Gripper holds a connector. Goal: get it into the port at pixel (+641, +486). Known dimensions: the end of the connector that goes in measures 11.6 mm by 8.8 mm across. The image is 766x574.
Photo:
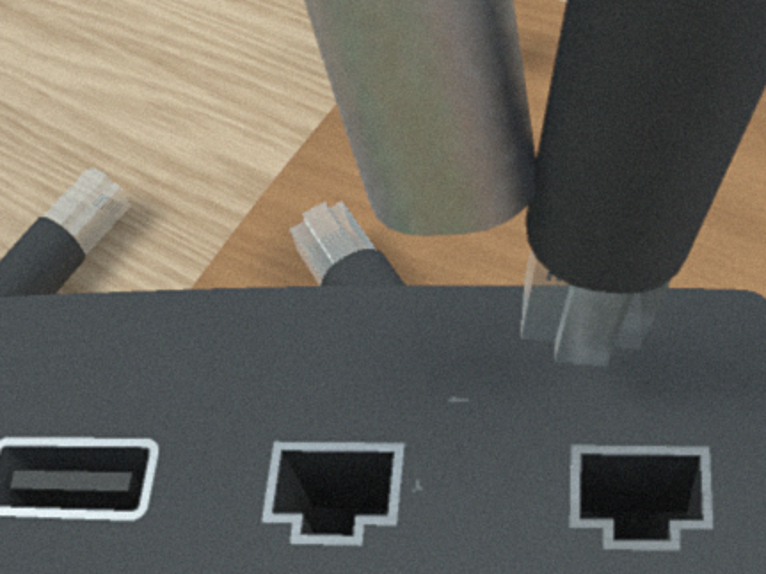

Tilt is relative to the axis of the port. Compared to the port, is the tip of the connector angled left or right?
Left.
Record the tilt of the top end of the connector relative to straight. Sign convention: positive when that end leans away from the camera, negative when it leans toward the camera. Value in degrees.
-5.1°
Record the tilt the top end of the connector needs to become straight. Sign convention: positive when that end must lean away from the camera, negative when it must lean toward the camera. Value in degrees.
5.1°
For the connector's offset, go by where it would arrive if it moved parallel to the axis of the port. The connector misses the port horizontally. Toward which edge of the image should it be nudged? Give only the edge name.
right
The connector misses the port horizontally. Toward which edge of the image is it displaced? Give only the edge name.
left
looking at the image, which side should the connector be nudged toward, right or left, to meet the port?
right
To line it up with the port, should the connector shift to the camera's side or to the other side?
the camera's side
